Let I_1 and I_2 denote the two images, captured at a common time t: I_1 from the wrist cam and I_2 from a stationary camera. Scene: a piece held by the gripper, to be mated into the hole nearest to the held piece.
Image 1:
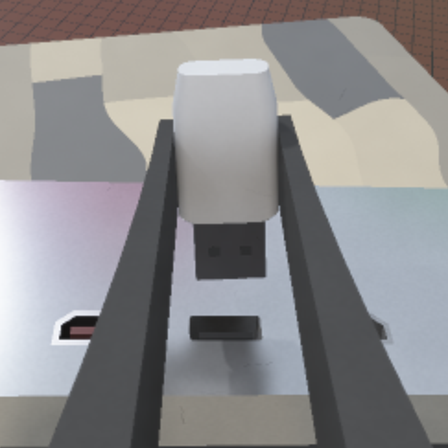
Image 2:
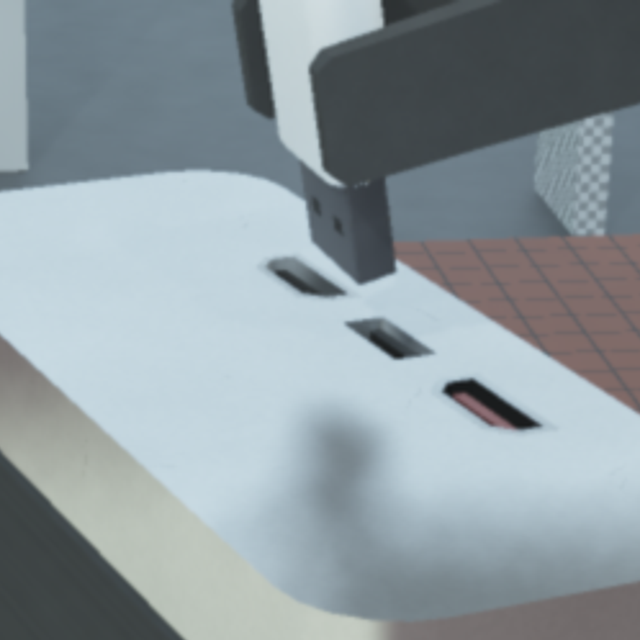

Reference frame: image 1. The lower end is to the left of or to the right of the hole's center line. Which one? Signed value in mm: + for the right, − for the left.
0

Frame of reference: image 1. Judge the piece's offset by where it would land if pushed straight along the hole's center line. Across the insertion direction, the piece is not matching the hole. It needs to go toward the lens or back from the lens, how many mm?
Toward the lens, 4 mm.

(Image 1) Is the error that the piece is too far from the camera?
Yes

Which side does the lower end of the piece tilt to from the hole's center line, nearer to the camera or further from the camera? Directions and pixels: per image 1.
Nearer
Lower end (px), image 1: [230, 272]
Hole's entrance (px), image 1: [225, 327]
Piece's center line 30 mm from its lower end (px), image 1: [225, 112]
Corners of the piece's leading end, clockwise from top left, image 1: [196, 265], [264, 262], [266, 278], [195, 281]
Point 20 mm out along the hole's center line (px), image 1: [233, 244]
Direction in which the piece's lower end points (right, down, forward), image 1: [0.03, 0.95, 0.30]
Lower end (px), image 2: [353, 258]
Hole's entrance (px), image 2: [388, 337]
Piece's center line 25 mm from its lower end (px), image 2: [323, 33]
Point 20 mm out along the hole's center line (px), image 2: [396, 153]
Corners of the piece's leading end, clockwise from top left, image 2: [310, 242], [348, 229], [398, 274], [358, 287]
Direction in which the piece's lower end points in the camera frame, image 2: [0.15, 0.81, 0.57]
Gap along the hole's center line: 9 mm
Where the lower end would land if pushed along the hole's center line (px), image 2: [350, 341]
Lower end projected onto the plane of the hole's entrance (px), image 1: [227, 308]
